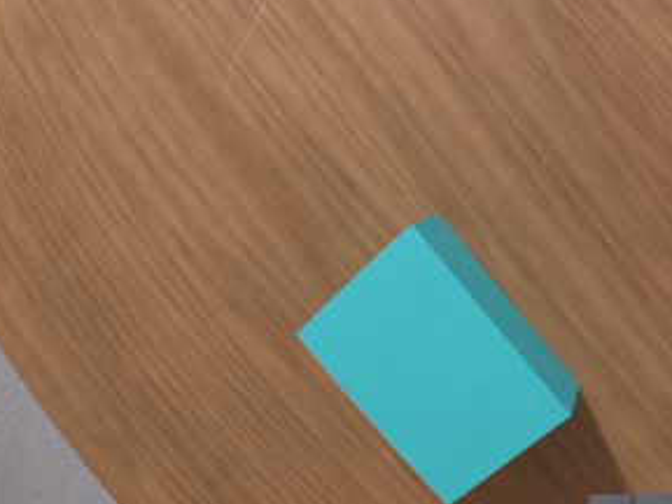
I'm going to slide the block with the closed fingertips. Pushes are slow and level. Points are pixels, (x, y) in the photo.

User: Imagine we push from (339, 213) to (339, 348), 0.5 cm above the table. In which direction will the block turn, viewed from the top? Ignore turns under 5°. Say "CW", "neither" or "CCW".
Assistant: CCW
